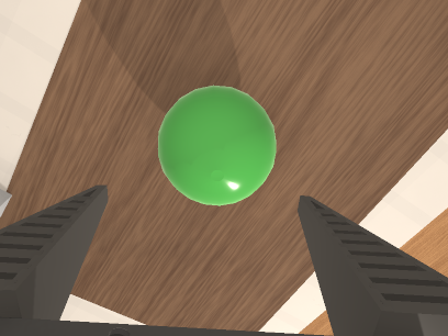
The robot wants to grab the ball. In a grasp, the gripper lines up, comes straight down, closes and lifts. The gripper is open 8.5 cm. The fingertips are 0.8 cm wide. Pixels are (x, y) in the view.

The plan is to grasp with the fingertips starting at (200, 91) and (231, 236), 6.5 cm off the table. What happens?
It slips out of the fingers as they lift.
